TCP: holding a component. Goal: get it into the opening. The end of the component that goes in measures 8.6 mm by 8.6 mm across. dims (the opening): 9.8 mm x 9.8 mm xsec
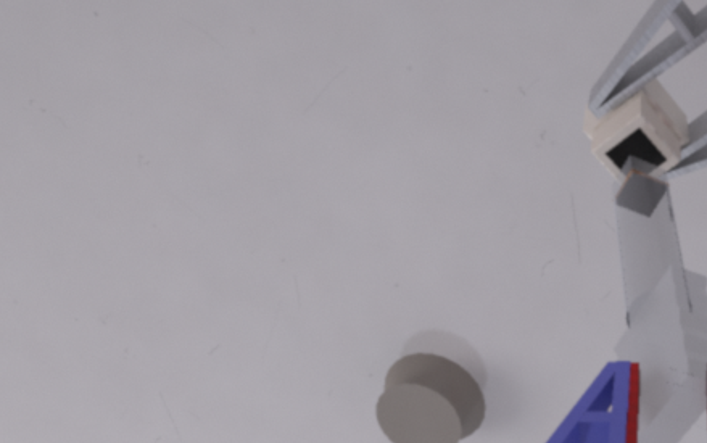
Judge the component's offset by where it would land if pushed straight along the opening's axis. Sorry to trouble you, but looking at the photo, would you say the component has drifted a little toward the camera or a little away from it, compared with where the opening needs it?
away
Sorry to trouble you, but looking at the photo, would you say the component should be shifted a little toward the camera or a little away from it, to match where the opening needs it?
toward
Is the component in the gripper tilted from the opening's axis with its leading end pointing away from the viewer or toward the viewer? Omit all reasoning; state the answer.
Toward
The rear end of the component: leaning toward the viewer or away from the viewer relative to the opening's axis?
Away
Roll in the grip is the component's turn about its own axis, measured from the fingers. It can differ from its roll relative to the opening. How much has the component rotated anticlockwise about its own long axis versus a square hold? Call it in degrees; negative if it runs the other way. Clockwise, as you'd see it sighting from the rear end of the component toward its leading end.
-29.4
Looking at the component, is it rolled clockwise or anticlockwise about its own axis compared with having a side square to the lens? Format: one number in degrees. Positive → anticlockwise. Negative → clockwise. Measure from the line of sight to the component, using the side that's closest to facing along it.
-34.9
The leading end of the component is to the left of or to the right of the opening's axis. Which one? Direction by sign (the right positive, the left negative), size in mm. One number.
0.5
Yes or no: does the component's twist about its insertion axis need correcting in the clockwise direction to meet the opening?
Yes
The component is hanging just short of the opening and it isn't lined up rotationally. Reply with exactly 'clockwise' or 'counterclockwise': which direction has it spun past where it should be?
counterclockwise
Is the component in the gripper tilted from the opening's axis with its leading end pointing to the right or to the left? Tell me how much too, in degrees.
4.9° left
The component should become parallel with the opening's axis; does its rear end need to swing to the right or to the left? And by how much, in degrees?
4.9° left
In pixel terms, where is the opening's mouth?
[636, 156]
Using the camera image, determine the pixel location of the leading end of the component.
[638, 177]
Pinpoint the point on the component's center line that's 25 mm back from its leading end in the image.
[649, 251]
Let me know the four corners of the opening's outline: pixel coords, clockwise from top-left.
[604, 153], [639, 126], [667, 160], [633, 185]
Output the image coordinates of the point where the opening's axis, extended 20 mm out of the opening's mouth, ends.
[636, 203]
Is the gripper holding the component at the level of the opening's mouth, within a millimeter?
No
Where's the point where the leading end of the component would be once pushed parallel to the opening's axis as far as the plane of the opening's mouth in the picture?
[638, 163]
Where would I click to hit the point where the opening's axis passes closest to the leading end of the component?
[636, 170]
